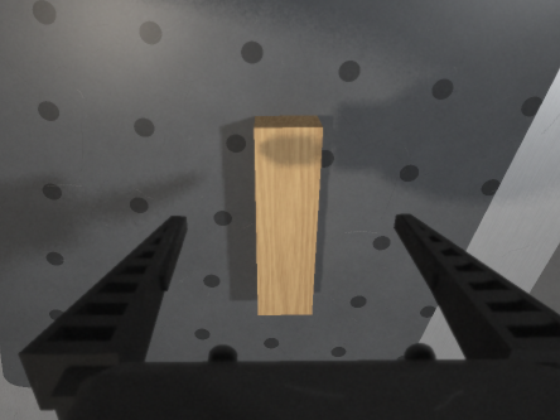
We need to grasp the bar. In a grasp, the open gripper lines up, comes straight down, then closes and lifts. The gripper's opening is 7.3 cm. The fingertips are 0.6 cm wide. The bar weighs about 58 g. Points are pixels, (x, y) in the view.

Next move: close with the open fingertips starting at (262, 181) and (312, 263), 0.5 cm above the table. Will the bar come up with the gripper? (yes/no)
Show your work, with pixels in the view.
Way in: a finger hits the bar at (313, 282).
Answer: no
